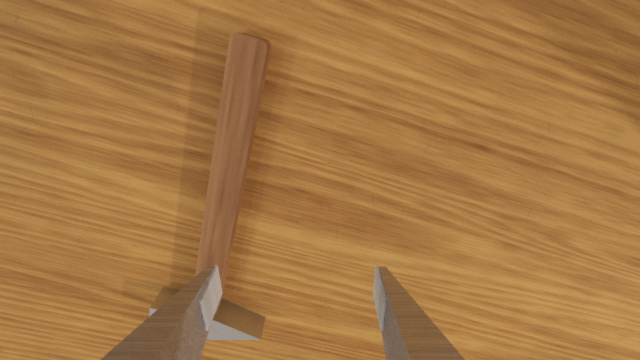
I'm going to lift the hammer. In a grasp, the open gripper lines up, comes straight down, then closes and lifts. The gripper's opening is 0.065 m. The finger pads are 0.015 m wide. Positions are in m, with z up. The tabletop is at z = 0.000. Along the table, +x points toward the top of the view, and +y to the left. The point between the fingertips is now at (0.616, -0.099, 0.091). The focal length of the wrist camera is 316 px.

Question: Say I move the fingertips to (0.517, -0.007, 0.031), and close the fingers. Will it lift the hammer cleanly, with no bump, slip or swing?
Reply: No

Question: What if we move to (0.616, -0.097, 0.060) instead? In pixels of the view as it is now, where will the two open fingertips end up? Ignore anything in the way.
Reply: (233, 237) and (361, 237)

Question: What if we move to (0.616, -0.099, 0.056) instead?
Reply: (239, 232) and (363, 232)

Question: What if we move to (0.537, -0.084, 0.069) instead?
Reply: (224, 357) and (334, 357)

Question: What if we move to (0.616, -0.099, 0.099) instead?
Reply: (214, 294) and (377, 294)
